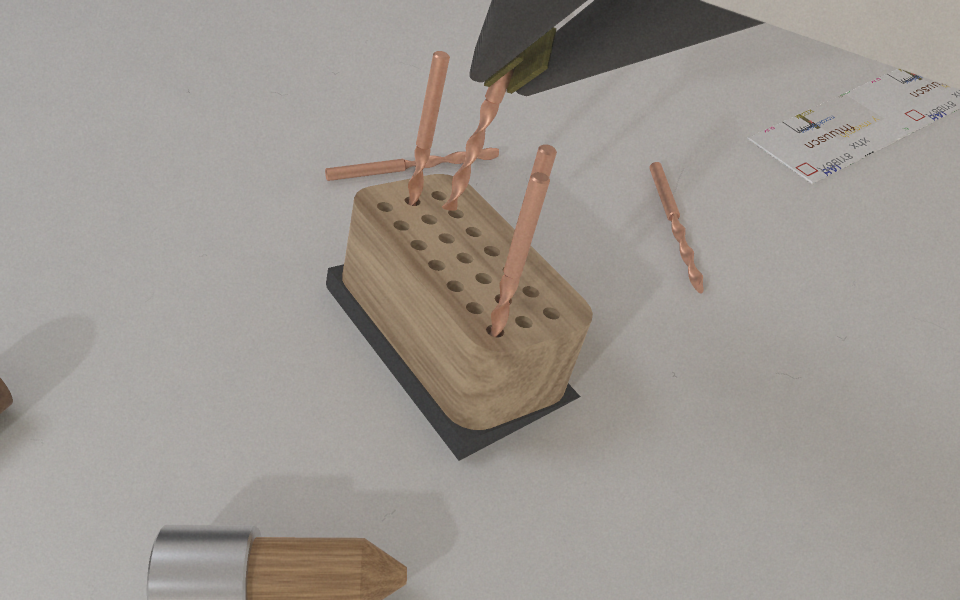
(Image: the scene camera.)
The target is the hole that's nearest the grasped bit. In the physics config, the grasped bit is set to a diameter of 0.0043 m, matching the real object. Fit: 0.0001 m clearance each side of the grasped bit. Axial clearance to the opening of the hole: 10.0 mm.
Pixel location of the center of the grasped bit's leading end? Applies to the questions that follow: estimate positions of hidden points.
(449, 208)
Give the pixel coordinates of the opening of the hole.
(446, 238)
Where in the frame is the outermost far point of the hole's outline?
(447, 233)
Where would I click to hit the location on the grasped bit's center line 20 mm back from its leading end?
(474, 144)
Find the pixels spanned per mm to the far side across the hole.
2.2
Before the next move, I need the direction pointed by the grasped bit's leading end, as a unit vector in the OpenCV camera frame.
[-0.34, 0.73, 0.59]
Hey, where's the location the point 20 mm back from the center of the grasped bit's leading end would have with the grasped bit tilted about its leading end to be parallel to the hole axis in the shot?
(464, 142)
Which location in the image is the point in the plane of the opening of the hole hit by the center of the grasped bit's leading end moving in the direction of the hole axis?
(442, 238)
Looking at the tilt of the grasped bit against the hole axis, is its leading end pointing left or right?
Left
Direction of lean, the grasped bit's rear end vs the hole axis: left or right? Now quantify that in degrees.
8° right
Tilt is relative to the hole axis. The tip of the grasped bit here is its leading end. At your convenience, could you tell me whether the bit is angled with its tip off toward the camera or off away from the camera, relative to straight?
Toward
